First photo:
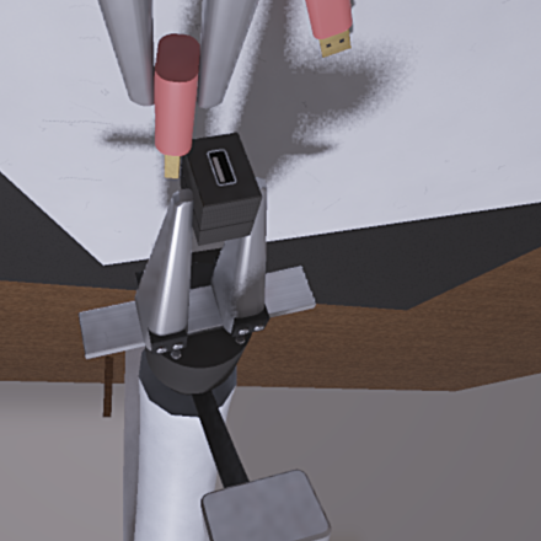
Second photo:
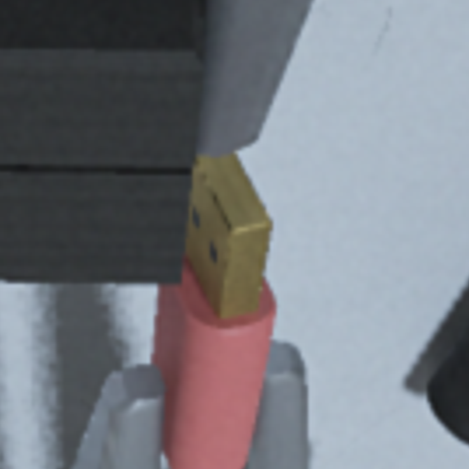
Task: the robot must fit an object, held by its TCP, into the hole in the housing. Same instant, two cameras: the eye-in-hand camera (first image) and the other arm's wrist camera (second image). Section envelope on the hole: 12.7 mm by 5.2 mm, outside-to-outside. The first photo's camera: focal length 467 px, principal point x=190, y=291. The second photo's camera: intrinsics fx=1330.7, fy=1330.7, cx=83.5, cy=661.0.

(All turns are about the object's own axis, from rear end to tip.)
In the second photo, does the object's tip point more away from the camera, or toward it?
toward
